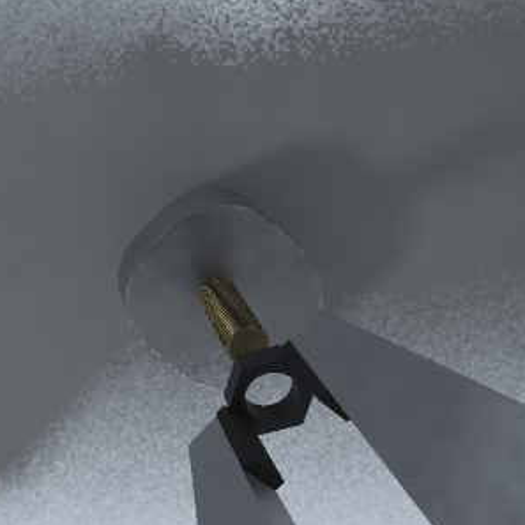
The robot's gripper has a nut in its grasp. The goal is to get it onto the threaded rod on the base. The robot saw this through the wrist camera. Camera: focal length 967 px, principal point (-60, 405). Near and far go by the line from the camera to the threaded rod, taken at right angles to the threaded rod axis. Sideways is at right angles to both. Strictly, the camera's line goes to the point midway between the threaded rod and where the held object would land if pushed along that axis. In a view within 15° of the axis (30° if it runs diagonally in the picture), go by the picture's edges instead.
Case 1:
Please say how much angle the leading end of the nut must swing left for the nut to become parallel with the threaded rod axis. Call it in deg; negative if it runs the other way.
2

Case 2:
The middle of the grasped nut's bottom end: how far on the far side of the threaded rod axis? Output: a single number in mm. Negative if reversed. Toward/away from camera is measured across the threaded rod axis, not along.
1.7

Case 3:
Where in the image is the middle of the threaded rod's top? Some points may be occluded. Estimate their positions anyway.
(248, 347)

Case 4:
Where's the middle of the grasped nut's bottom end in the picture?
(265, 382)

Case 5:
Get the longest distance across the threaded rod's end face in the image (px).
44

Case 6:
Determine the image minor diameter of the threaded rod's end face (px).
37

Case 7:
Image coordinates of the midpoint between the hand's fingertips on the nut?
(264, 386)

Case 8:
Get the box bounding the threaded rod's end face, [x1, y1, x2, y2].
[227, 327, 270, 366]

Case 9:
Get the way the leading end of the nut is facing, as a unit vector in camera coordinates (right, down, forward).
[0.13, -0.40, 0.91]

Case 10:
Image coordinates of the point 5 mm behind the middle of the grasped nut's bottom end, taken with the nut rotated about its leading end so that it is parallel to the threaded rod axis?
(274, 398)
